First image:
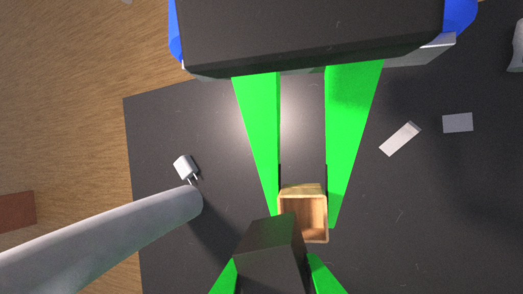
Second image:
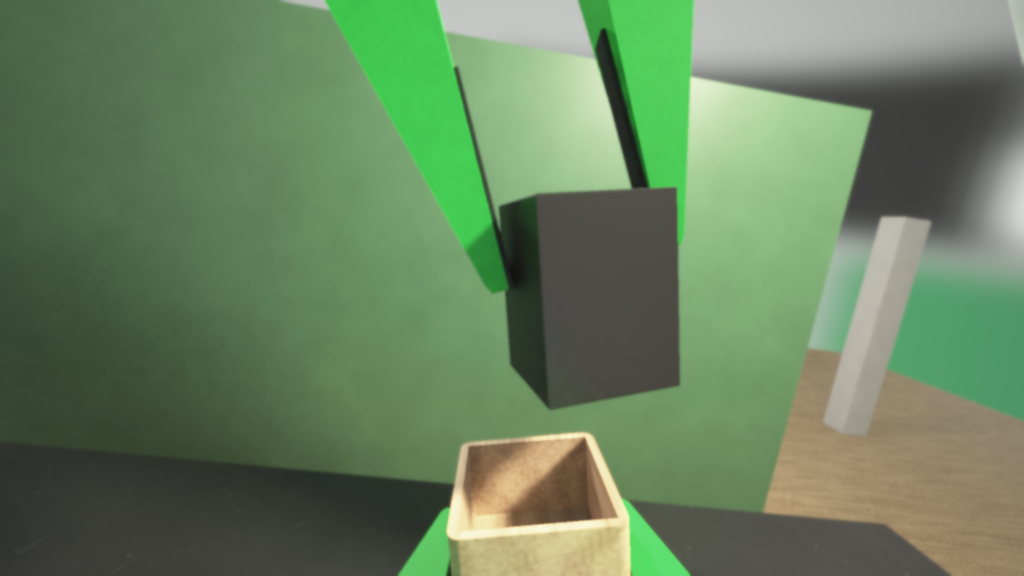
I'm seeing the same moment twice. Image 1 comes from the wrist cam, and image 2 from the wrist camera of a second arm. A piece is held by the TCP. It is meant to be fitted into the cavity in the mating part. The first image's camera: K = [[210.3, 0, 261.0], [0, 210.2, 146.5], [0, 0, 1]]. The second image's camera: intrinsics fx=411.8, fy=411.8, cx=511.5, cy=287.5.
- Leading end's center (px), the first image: (279, 236)
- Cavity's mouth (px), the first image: (302, 218)
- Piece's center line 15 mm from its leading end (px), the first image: (275, 257)
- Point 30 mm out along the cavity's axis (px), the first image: (301, 253)
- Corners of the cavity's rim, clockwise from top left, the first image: (279, 197), (323, 197), (326, 240), (282, 239)
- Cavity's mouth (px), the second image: (531, 476)
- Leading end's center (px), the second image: (586, 374)
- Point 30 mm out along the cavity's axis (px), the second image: (518, 283)
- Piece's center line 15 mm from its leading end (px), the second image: (581, 278)
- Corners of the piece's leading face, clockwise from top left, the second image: (510, 365), (611, 349), (680, 386), (549, 411)
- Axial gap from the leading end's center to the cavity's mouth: 14.8 mm
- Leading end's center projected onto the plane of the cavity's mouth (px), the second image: (590, 463)
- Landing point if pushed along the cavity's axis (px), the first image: (283, 222)
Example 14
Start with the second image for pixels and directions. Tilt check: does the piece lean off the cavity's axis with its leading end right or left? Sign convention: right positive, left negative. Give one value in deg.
0
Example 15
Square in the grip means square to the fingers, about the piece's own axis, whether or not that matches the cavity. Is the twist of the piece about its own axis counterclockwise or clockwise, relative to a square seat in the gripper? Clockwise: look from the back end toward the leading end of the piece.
Counterclockwise
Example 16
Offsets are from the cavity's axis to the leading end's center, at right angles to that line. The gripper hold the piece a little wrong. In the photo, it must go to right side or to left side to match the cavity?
Left side
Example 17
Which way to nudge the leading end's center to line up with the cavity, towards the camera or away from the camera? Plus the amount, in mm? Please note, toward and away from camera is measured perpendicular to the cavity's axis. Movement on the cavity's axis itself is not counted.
3.1 mm towards
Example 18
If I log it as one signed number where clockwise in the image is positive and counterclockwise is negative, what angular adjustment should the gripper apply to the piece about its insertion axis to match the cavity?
13°
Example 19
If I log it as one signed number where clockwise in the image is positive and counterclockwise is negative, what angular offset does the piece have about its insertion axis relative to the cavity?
-13°
